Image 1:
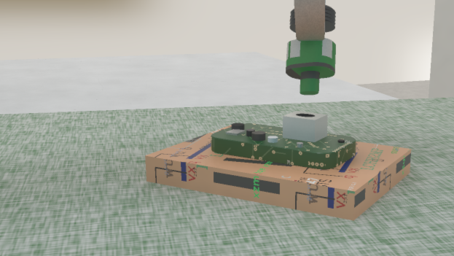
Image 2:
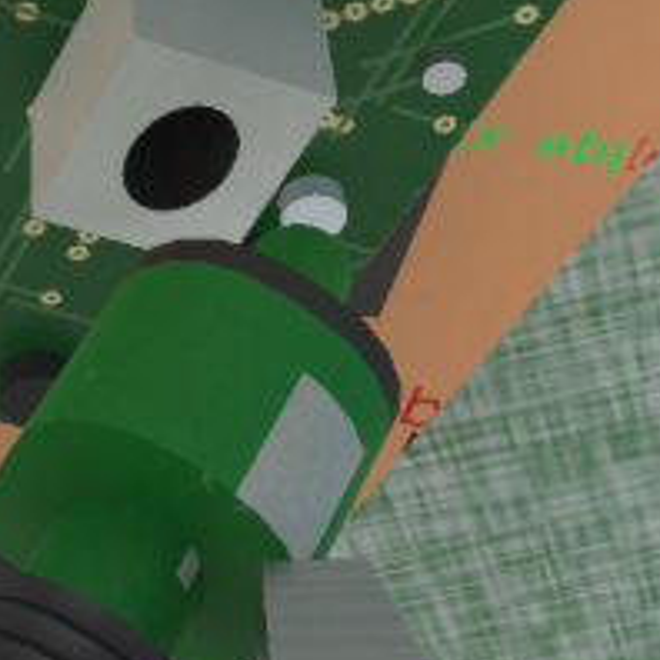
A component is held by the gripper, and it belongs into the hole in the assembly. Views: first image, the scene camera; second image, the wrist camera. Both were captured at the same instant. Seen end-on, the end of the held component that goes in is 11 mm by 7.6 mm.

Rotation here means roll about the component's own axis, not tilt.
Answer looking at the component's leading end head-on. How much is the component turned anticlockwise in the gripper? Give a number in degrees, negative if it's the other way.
23
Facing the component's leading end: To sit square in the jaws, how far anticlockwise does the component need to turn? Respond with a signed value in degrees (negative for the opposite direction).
-23
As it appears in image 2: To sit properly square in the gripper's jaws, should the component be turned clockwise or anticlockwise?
anticlockwise
